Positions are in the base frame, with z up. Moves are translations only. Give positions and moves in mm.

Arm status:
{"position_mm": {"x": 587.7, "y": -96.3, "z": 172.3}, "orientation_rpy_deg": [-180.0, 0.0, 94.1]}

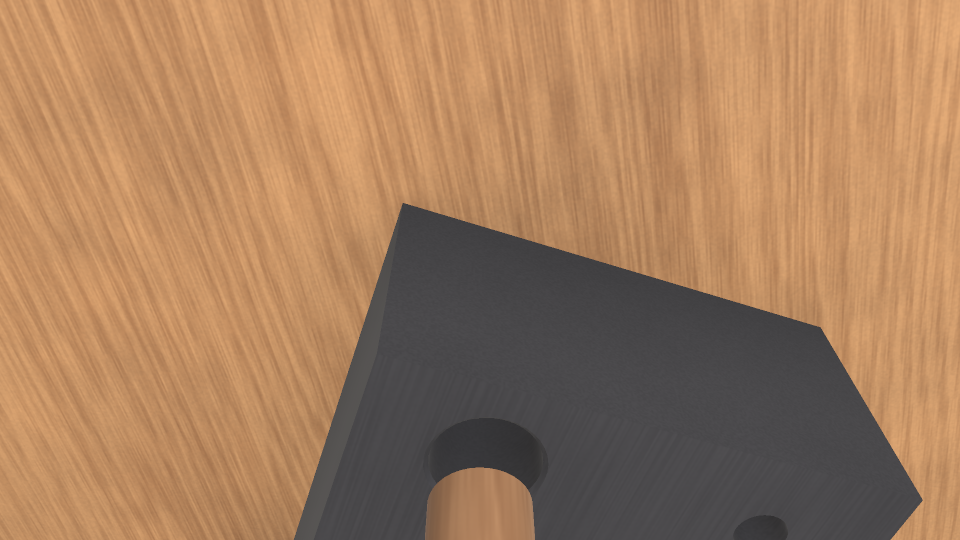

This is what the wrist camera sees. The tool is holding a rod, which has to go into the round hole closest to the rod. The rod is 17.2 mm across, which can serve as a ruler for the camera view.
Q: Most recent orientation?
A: [-180.0, 0.0, 94.1]
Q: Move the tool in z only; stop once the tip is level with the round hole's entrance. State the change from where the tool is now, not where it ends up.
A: {"x": 0.0, "y": 0.0, "z": -7.3}
